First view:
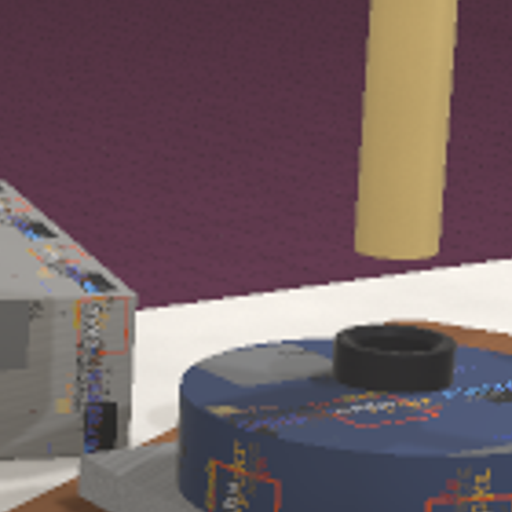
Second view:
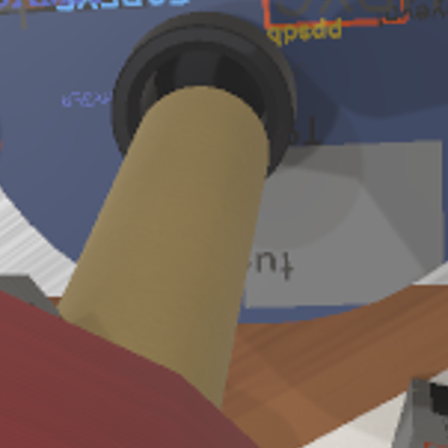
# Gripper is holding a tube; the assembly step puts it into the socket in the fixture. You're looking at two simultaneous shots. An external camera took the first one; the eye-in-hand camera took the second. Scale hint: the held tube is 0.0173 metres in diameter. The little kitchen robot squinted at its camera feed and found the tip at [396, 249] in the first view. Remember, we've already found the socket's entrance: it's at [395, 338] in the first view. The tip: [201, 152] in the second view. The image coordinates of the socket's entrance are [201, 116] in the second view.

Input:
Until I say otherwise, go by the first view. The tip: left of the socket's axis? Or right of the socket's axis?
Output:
Left
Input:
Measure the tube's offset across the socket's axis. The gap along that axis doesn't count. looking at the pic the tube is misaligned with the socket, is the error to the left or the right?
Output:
to the left
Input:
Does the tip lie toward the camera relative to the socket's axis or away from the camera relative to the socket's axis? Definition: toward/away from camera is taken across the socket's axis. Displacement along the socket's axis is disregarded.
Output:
Toward
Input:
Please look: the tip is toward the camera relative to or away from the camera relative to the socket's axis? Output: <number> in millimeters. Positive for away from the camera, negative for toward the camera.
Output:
-1.7
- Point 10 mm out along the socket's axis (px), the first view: [398, 293]
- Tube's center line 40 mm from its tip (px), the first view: [409, 60]
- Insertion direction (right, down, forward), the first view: [0.00, 0.95, 0.32]
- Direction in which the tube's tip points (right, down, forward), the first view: [0.00, 0.95, 0.32]
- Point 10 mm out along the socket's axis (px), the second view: [194, 136]
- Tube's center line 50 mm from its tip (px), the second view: [156, 295]
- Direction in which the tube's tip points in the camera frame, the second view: [0.09, -0.41, 0.91]
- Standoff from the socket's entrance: 19.8 mm
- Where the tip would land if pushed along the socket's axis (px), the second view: [215, 111]
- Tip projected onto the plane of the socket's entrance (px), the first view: [389, 340]
